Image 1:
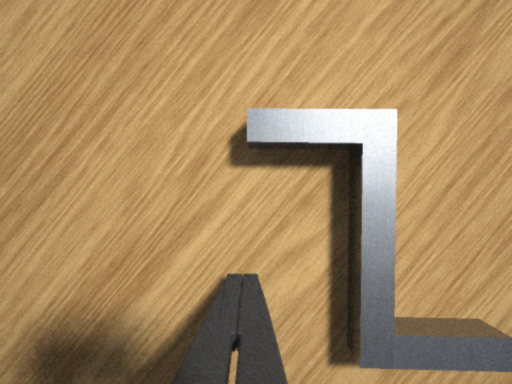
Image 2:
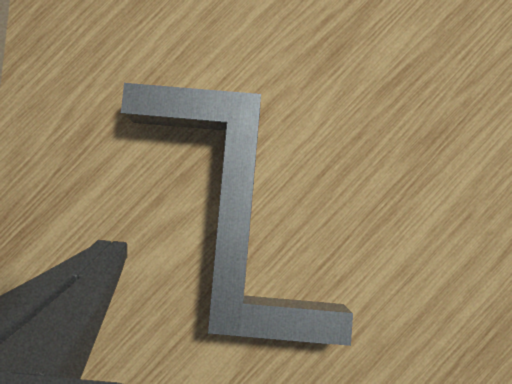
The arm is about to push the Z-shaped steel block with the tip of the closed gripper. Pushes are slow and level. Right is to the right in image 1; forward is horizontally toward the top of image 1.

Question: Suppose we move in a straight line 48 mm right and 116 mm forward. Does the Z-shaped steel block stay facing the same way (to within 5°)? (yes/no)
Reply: no

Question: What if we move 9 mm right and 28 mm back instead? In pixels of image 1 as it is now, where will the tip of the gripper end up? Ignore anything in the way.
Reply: (260, 333)
